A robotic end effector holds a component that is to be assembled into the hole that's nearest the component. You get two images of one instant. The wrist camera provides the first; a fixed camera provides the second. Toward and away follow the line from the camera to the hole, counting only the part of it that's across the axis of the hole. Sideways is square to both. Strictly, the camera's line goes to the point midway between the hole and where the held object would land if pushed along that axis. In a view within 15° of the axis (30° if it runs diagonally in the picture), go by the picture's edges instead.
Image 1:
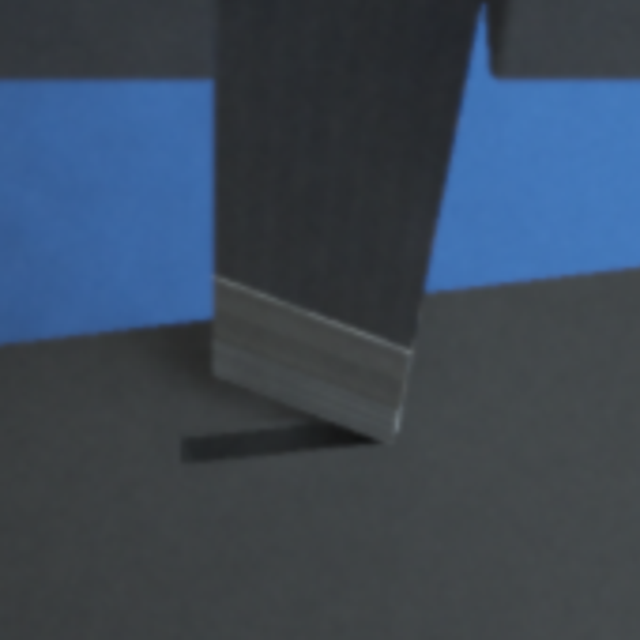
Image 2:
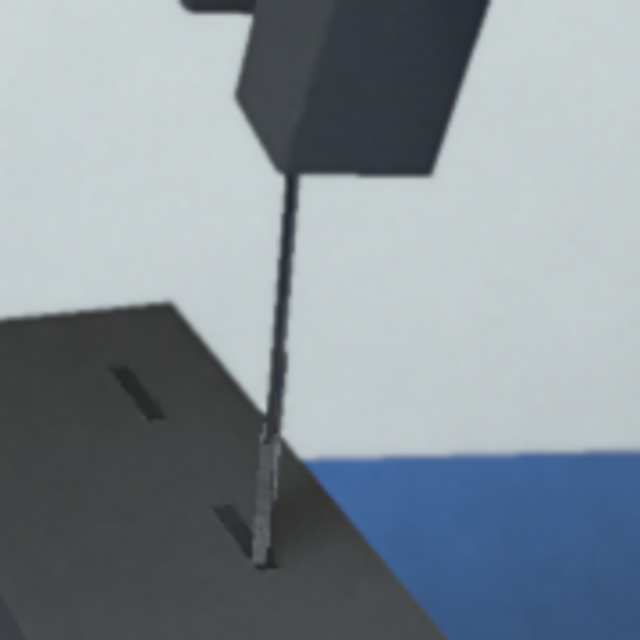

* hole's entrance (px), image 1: (276, 437)
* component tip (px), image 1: (304, 402)
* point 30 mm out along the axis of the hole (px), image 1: (112, 94)
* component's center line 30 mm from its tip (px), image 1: (338, 48)
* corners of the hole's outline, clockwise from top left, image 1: (179, 435), (375, 414), (376, 439), (179, 460)
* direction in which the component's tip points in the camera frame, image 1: [0.00, 0.32, 0.95]
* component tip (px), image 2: (265, 515)
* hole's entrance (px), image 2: (245, 534)
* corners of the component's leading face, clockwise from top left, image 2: (265, 469), (278, 470), (265, 564), (251, 562)
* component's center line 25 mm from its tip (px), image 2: (290, 203)
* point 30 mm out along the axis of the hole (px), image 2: (255, 107)
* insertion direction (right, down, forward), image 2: [-0.02, 0.88, 0.47]
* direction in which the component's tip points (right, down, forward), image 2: [-0.05, 0.74, 0.67]
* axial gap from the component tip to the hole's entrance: 2 mm
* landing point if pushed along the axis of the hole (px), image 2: (264, 544)
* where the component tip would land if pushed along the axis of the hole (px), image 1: (312, 421)

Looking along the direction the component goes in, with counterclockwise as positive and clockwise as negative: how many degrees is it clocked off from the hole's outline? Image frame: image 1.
-23°

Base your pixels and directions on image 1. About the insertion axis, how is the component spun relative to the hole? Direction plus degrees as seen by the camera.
CW 23°

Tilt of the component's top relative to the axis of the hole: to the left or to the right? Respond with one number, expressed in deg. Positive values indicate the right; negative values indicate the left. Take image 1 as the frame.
12

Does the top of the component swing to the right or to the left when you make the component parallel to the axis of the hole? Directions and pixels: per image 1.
left

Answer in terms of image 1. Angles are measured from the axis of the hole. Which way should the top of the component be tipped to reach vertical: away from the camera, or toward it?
away

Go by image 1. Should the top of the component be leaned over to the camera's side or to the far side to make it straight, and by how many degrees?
To the far side, 7 degrees.

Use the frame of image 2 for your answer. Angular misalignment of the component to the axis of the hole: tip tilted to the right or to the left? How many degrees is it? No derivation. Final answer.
left, 2 degrees

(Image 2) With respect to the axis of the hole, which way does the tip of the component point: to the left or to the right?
left
